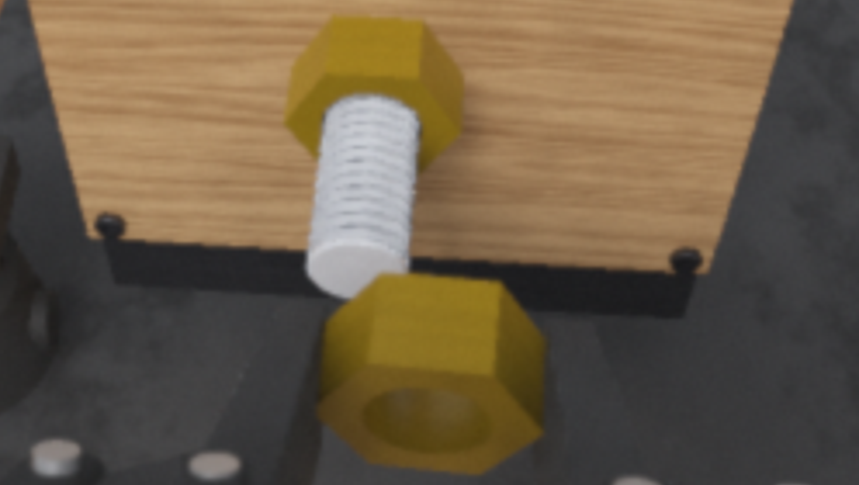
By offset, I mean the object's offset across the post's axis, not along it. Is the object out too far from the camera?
No
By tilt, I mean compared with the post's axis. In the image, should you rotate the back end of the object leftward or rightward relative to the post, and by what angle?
Rightward, 2.6°
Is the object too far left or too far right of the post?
right
